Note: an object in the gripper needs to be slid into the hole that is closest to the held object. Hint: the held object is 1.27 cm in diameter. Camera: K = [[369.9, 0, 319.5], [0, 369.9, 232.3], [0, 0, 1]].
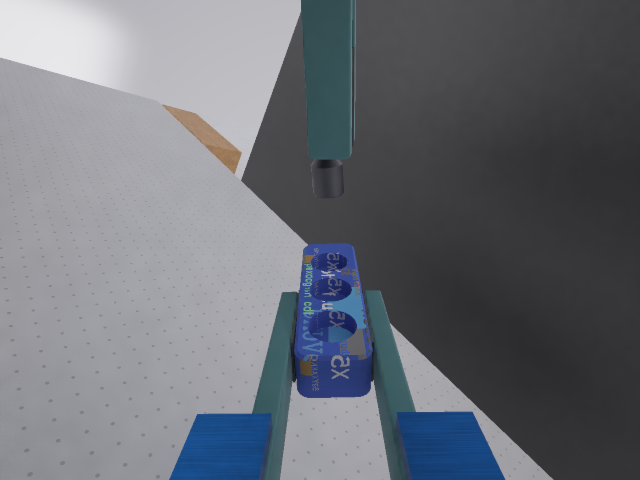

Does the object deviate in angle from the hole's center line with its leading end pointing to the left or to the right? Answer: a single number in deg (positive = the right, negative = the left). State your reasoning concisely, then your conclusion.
Leading end at (328, 193)
10 mm back along its center line: (327, 170)
If it were straight, that would be at (328, 170)
The difference has a component of 1.4 px to the left
At about 2.5 px/mm, that's 1.4 / 2.5 = 0.6 mm
Its back end leans asin(0.6 / 10) = 3° that way, so its leading end points to the right
=> +3

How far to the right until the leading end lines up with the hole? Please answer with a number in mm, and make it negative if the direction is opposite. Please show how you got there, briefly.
Leading end at (328, 193), hole at (329, 261)
Gap along the axis ≈ 29.2 mm
Pushed straight in, it lands at (330, 256)
Its miss has a component of 1.0 px to the right
Scale that way ≈ 2.28 px/mm
Offset = 1.0 / 2.28 = 0.4 mm
=> -0.4

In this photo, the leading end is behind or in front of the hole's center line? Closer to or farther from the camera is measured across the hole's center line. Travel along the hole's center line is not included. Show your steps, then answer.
Leading end at (328, 193), hole at (329, 261)
Gap along the axis ≈ 29.2 mm
Pushed straight in, it lands at (330, 256)
Its miss has a component of 5.2 px away from the viewer
Scale that way ≈ 1.1 px/mm
Offset = 5.2 / 1.1 = 4.7 mm
=> behind

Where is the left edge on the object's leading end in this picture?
(314, 194)

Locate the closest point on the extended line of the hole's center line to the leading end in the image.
(327, 197)
